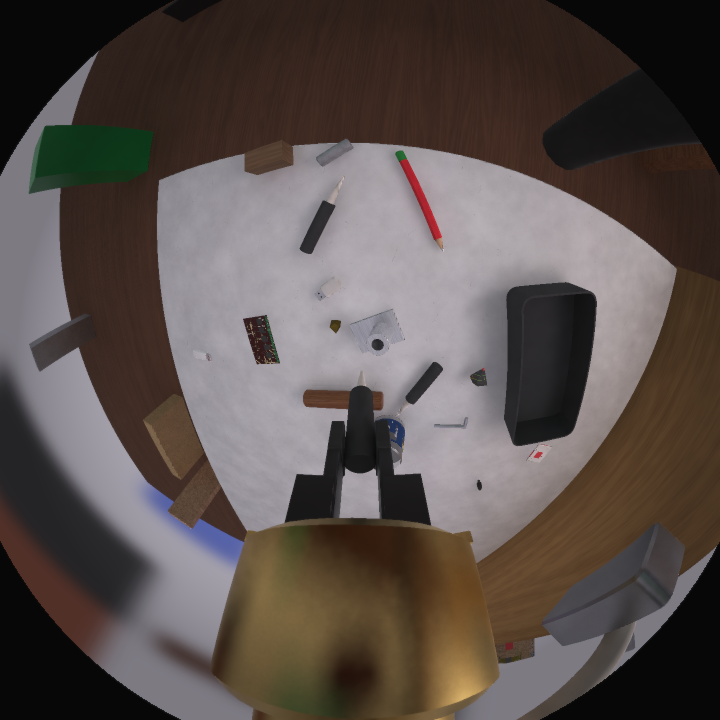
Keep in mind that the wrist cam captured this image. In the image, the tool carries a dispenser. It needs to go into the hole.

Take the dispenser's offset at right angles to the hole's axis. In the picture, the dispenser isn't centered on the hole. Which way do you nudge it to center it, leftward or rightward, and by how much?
Rightward, 5 mm

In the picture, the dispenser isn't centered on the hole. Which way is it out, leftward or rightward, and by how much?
Leftward, 5 mm

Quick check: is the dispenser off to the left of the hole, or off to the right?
It's off to the left.

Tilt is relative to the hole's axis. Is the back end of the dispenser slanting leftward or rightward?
It slants rightward.

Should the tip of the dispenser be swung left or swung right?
It should be swung right.

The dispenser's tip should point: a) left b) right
b

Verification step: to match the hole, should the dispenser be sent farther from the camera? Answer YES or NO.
YES

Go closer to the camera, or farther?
Farther.

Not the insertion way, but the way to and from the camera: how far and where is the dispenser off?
4 mm too close to the camera

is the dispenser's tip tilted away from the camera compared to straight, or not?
yes

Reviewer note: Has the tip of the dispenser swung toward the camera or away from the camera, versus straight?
The tip has swung 6° away from the camera.

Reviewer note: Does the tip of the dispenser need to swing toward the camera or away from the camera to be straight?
The tip needs to swing 6° toward the camera.
